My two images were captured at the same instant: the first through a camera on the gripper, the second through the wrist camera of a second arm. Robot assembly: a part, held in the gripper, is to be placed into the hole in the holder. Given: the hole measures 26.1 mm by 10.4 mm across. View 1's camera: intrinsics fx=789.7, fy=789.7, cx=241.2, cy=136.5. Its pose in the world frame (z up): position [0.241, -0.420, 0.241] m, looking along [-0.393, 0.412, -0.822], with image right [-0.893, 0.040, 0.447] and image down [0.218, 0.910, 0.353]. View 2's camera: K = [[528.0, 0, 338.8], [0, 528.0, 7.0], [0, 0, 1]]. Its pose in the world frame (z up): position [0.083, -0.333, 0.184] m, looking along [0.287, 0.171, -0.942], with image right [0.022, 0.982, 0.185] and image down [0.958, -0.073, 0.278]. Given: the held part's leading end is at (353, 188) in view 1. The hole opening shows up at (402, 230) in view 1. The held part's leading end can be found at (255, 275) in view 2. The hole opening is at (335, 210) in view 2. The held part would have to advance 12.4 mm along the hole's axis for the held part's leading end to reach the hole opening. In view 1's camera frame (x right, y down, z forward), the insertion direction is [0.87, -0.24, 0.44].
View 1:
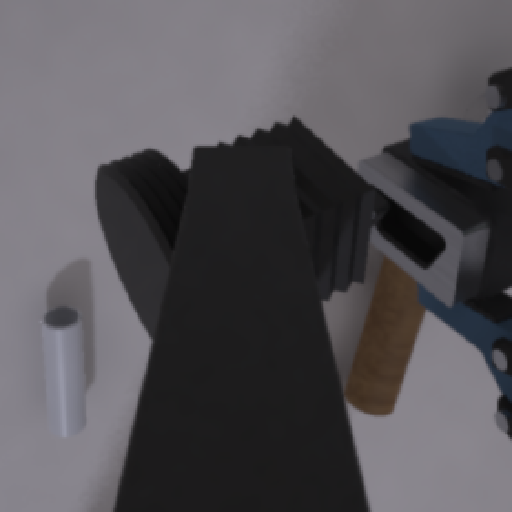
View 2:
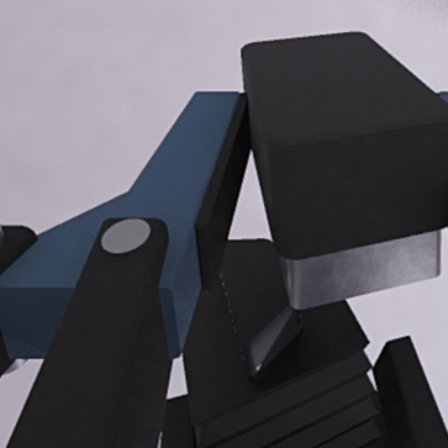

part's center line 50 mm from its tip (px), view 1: (151, 271)
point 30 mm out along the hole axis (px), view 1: (296, 269)
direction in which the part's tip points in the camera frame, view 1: [0.87, -0.31, 0.40]
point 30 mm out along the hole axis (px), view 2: (340, 361)
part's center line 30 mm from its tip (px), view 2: (279, 411)
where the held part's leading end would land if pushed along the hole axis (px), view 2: (250, 211)
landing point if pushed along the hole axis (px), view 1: (396, 174)
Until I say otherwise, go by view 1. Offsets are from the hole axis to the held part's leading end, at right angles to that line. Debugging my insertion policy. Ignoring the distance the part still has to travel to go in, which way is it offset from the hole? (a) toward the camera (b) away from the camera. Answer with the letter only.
a
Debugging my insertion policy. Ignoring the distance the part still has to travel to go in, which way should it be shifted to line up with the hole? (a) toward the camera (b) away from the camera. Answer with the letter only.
b
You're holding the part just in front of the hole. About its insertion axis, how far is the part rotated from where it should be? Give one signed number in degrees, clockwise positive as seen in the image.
+7°
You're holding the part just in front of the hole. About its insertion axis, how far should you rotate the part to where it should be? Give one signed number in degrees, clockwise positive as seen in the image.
-7°
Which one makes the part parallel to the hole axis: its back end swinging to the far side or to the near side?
near side
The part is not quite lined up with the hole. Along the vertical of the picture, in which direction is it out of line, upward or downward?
Upward
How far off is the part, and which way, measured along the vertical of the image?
13 mm toward the top
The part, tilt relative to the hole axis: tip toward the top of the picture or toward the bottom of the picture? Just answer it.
up
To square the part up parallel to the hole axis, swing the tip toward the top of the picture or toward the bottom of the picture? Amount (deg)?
down, 3°
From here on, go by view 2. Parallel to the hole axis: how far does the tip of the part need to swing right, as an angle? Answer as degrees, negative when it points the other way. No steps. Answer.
+5
